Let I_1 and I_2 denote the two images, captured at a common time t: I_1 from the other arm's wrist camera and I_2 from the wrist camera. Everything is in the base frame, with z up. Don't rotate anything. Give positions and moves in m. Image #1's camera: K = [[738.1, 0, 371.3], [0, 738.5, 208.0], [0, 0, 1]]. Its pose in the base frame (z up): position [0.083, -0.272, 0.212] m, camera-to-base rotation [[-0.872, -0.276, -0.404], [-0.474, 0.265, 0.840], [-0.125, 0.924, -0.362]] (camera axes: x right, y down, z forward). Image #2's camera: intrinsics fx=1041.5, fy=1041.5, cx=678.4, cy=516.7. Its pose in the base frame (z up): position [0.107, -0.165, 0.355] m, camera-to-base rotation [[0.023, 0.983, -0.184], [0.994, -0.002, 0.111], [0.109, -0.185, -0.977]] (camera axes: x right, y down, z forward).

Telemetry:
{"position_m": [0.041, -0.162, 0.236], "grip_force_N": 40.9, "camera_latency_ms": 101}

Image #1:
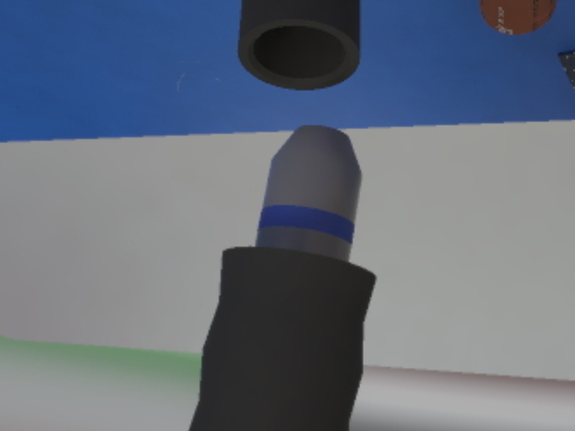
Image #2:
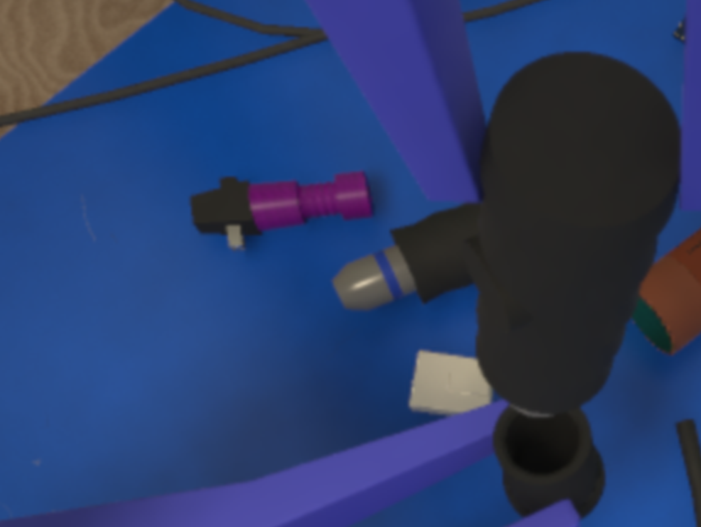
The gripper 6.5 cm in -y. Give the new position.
[0.041, -0.227, 0.236]

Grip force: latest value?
40.9 N

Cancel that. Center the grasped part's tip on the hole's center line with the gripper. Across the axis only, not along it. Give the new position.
[0.046, -0.162, 0.236]
